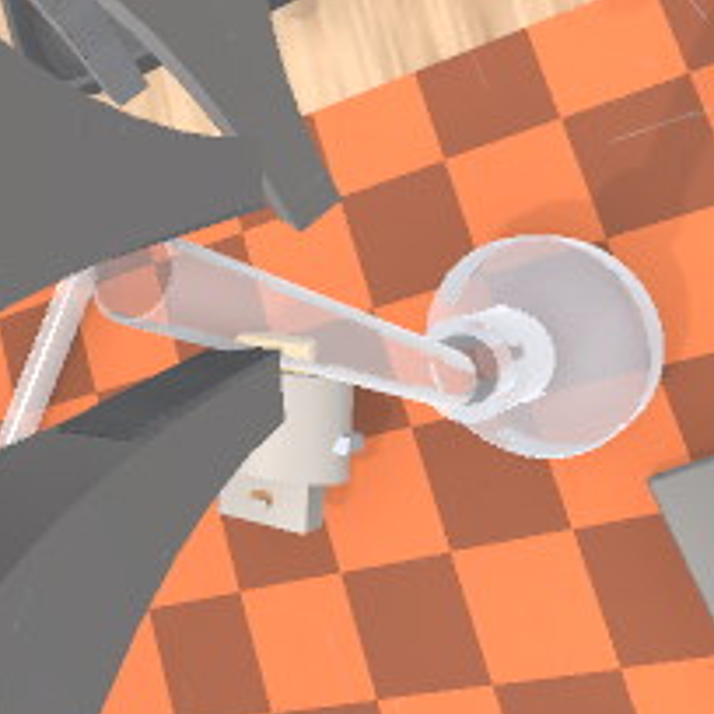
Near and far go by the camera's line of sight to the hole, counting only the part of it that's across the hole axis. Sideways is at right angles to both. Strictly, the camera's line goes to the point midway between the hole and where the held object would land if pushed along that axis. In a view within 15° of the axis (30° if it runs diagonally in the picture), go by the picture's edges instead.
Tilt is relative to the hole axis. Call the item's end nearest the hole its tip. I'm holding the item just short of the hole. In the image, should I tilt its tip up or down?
Up
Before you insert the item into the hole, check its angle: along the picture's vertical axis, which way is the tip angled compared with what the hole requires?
Down
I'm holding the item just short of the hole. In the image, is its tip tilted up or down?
Down
